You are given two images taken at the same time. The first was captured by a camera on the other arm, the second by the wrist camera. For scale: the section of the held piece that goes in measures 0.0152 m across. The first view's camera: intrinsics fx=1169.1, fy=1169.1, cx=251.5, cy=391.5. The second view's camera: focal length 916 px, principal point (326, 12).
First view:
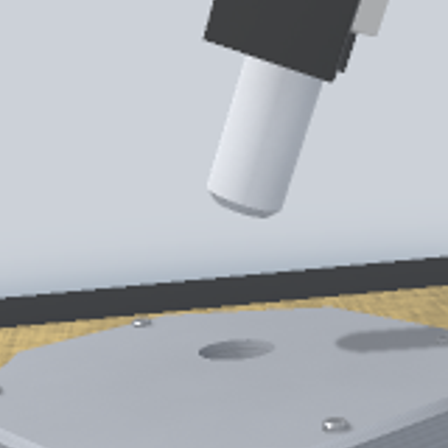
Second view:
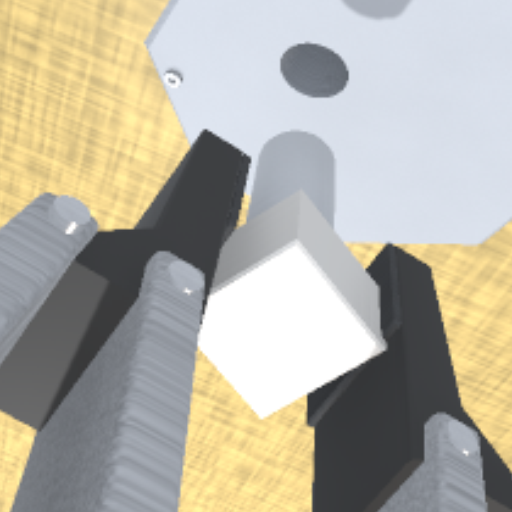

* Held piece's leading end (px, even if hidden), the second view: (297, 161)
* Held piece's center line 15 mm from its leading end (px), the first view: (264, 133)
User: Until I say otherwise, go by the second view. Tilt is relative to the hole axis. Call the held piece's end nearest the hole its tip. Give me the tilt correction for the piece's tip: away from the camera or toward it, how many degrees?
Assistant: Toward the camera, 21°
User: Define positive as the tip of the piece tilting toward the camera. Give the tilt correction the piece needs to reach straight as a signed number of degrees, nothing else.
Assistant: 21
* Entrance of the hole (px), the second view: (314, 71)
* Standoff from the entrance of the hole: 29.1 mm
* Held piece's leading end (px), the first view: (241, 207)
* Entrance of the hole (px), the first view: (236, 349)
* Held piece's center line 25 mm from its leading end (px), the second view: (289, 230)
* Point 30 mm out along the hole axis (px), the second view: (277, 167)
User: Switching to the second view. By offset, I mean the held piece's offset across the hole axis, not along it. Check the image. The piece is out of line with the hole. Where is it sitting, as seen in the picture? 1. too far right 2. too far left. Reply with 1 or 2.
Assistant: 1
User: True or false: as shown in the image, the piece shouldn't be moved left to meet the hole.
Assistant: False
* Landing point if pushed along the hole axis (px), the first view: (252, 351)
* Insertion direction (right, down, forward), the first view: [0.08, 0.95, 0.30]
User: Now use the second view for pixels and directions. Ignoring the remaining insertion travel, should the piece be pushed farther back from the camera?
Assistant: Yes.
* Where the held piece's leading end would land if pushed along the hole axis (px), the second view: (330, 67)
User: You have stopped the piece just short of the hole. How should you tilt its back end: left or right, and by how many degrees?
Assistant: Left, 6°
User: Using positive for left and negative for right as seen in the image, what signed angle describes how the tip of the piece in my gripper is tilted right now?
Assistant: 6°
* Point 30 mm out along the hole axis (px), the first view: (224, 202)
